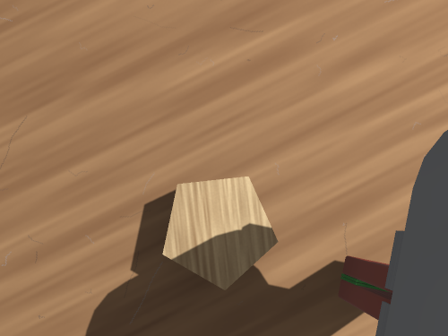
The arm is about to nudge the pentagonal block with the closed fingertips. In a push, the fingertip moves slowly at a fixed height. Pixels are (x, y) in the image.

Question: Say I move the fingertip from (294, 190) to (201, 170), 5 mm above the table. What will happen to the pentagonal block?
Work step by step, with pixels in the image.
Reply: In the image, it goes mostly left.
The center of mass is at (217, 228).
The push's line passes above the center of mass.
Pushing left, above the center of mass, turns it counterclockwise.
Answer: It slides, and turns counterclockwise by about 45° (seen from above).
